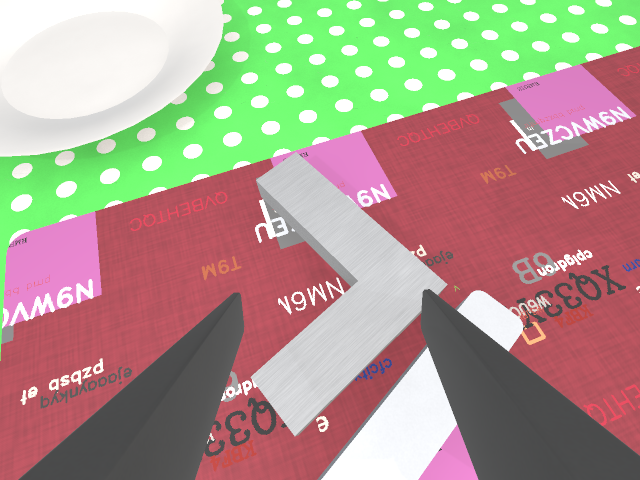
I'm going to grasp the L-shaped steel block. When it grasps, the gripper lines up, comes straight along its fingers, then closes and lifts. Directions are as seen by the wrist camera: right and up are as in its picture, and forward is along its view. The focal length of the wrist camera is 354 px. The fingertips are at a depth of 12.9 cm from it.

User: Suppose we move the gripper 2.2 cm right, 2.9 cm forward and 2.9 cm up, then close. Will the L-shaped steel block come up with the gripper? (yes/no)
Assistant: no

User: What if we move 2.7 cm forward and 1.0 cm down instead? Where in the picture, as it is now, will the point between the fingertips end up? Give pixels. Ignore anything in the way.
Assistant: (329, 320)
